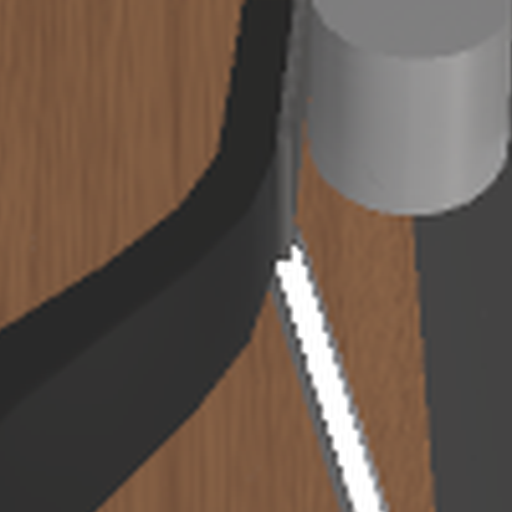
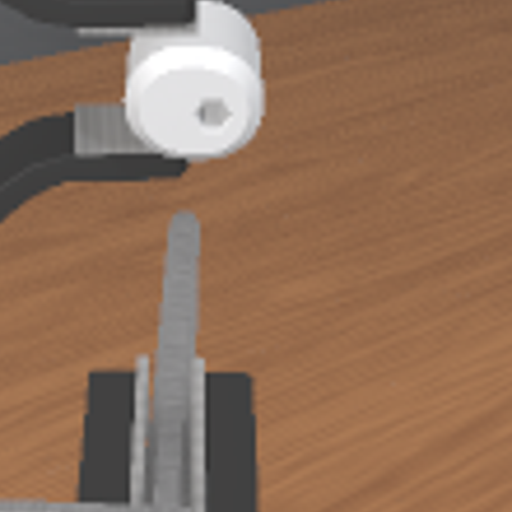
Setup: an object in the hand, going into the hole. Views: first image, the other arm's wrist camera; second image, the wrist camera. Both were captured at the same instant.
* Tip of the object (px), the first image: (277,237)
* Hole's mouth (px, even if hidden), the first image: (400,122)
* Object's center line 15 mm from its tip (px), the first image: (322,379)
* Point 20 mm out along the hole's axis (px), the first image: (394,312)
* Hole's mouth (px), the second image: (212,116)
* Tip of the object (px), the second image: (184,224)
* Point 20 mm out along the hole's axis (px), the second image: (214,201)
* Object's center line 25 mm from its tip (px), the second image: (180,293)
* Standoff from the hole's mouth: 9 mm
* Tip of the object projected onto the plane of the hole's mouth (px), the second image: (185,184)
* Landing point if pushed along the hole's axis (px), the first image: (279,146)

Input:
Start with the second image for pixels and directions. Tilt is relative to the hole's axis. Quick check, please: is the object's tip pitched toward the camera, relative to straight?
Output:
No

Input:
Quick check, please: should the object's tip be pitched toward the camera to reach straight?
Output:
Yes

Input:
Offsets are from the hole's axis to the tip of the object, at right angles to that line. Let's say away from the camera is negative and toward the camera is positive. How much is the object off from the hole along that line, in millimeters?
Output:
-10 mm

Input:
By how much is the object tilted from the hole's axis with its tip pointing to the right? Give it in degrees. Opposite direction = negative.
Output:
+1

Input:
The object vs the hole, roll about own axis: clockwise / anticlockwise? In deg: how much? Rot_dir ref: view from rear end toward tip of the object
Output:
Hard to tell from this view: probably between 24° clockwise and 11° anticlockwise. I'd look again from closer, or from another side.

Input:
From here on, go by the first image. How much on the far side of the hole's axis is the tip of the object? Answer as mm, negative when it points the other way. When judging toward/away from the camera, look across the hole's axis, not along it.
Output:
-3

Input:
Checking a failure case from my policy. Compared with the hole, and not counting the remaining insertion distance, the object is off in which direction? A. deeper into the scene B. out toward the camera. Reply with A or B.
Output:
B
